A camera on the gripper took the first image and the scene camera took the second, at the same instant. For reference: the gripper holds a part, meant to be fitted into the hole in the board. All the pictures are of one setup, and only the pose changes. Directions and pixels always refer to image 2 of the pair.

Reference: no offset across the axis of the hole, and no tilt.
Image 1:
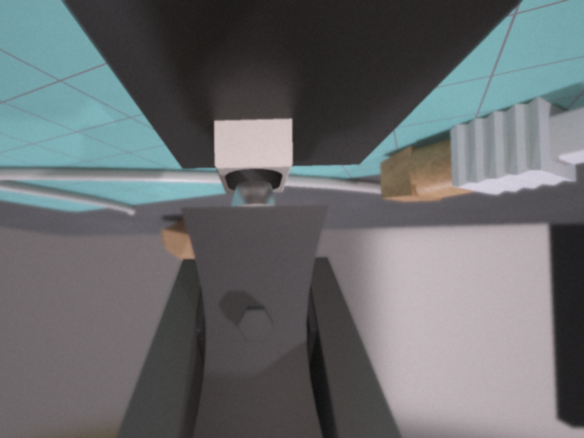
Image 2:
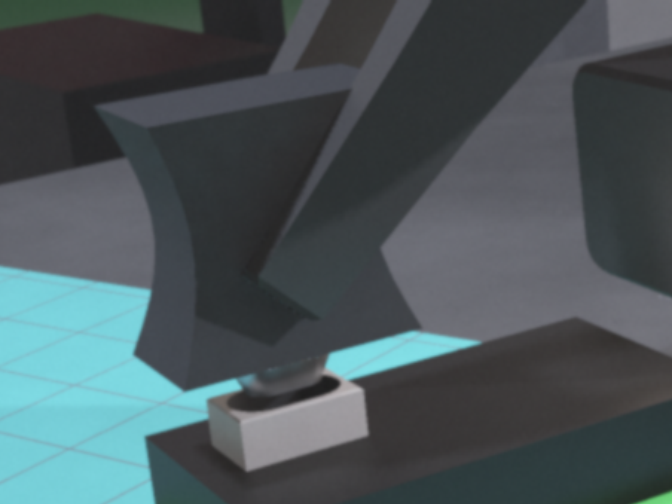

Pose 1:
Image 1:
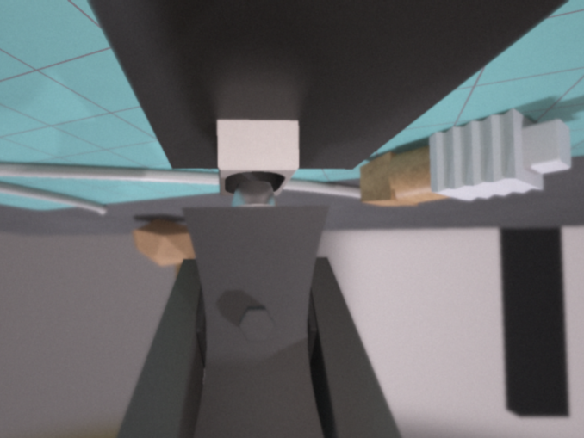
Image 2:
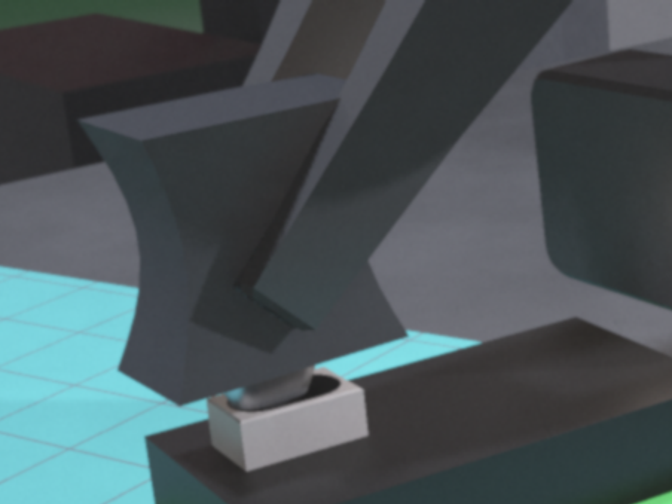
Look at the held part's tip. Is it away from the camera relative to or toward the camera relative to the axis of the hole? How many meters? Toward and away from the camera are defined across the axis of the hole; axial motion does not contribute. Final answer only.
Toward, 0.0014 m
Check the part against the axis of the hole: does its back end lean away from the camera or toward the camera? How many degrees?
0°
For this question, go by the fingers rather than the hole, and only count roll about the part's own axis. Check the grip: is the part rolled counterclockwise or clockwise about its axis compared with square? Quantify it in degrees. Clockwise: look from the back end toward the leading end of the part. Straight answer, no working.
0°
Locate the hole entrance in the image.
(284,392)
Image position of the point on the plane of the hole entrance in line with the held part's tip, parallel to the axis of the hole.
(269,397)
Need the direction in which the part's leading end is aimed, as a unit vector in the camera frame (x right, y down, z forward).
[0.08, 0.94, 0.34]
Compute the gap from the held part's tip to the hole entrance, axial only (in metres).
0.0002 m

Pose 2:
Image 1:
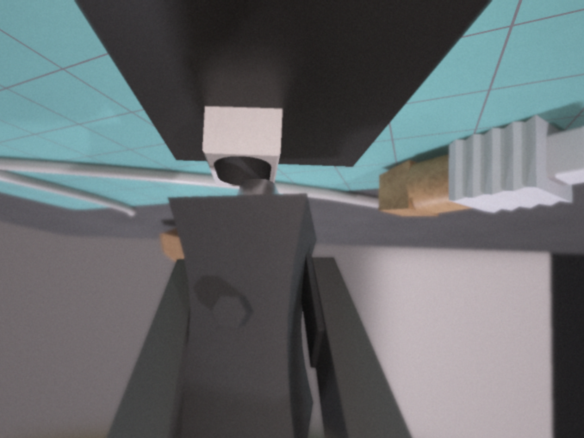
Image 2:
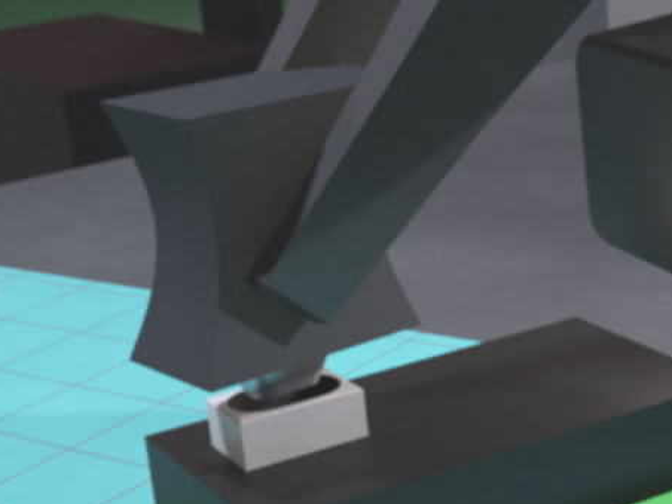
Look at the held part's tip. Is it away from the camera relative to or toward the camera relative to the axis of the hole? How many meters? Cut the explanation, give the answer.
Toward, 0.0043 m
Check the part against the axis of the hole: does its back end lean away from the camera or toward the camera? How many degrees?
0°
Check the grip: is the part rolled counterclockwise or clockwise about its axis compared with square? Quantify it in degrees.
Counterclockwise, 12°
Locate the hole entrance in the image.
(284,392)
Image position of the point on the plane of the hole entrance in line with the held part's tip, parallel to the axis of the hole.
(283,402)
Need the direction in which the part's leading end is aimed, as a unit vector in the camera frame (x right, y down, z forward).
[0.04, 0.94, 0.33]
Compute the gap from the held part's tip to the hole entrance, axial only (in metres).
0.0028 m

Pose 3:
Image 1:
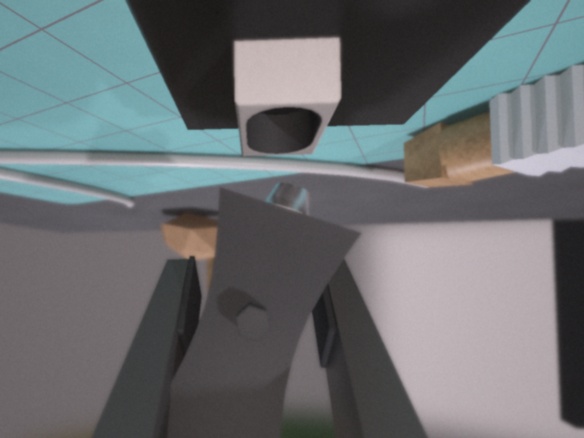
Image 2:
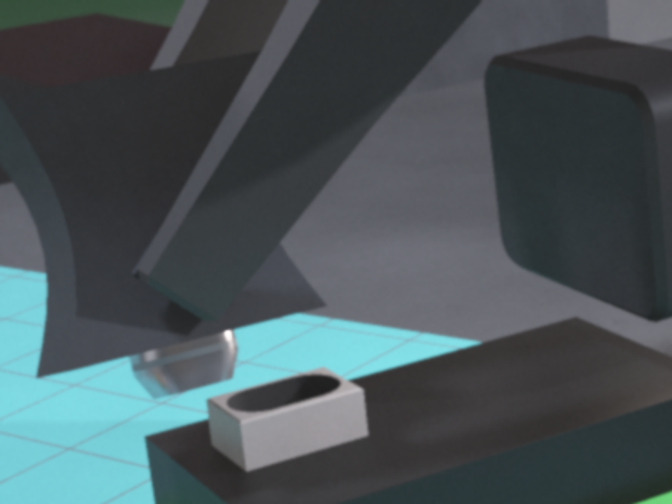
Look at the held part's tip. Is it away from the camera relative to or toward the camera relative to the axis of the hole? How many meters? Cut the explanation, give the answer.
Toward, 0.0090 m
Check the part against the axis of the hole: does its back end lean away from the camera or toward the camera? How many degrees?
Away, 18°
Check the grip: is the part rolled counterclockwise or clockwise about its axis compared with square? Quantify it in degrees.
0°
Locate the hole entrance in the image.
(284,392)
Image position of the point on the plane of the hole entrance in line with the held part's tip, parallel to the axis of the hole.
(198,424)
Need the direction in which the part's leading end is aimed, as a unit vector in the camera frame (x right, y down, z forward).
[0.24, 0.97, 0.06]
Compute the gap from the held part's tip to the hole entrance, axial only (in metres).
0.0061 m

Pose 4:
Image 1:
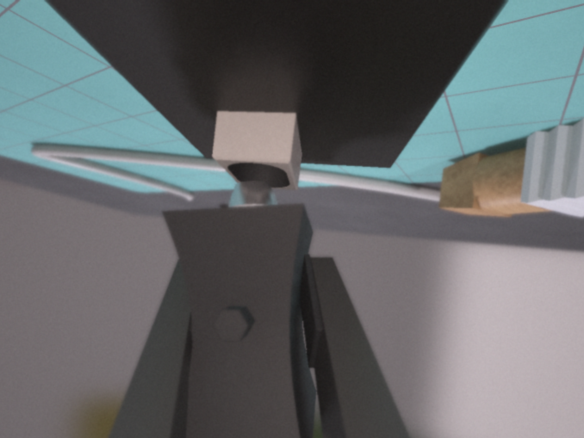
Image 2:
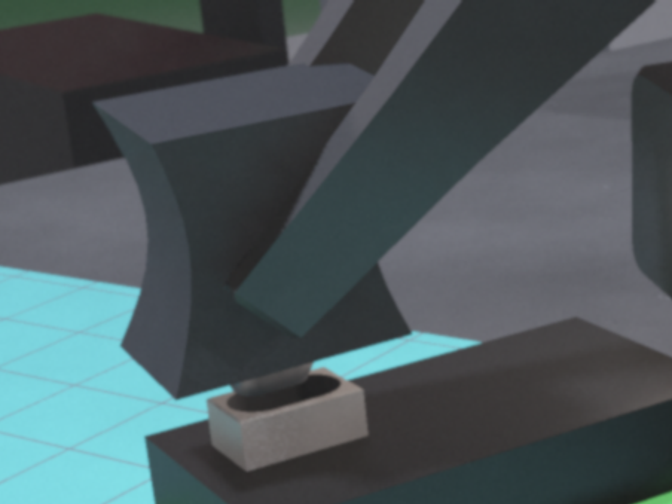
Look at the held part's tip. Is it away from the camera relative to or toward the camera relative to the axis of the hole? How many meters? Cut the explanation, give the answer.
Away, 0.0004 m
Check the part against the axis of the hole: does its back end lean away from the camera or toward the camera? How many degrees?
Toward, 7°
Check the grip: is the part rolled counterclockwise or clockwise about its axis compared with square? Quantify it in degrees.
Counterclockwise, 11°
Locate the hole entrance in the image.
(284,392)
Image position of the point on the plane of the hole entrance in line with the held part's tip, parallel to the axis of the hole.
(271,393)
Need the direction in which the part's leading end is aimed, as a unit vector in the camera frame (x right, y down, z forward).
[0.01, 0.89, 0.45]
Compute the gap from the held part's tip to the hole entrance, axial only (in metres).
0.0021 m
